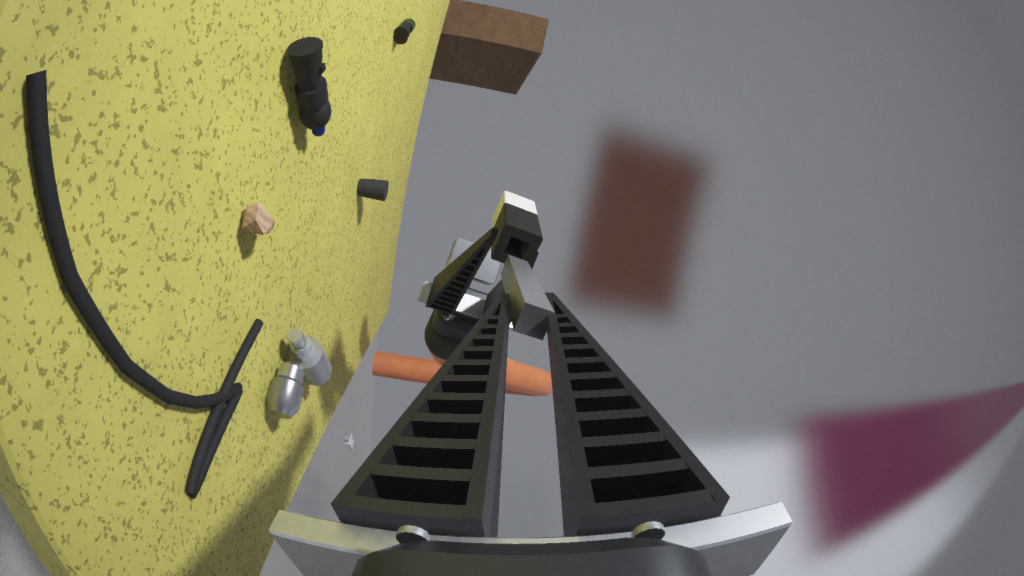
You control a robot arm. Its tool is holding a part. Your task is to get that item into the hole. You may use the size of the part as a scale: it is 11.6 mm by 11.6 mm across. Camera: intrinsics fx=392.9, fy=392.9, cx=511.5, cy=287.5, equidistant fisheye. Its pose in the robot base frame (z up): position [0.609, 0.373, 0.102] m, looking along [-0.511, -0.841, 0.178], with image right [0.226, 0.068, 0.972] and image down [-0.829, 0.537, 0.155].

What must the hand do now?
Swing the part's tail end 4° left and 15° farther from the camera, pivoting on its tip. Shift the part 2.4 mm right and 0.7 mm closer to the camera. Then guide it straight in.

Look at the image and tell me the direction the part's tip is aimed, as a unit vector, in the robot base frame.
[-0.27, -0.96, 0.05]

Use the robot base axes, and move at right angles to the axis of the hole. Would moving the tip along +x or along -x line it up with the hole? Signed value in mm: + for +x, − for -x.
1.4

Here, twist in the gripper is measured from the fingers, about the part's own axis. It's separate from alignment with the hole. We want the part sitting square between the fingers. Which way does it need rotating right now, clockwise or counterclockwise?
It needs rotating counterclockwise, by 23°.

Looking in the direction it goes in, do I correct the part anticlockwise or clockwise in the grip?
anticlockwise

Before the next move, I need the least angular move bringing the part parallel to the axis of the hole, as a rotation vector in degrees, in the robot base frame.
[0, 1, 16]
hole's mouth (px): x=516, y=248
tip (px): x=514, y=267
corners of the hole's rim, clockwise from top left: x=511, y=236, x=529, y=243, x=522, y=259, x=503, y=253
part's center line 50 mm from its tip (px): x=524, y=294
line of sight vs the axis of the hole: 26°
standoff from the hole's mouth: 22.7 mm
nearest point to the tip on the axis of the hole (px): x=518, y=266
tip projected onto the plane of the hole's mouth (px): x=512, y=249
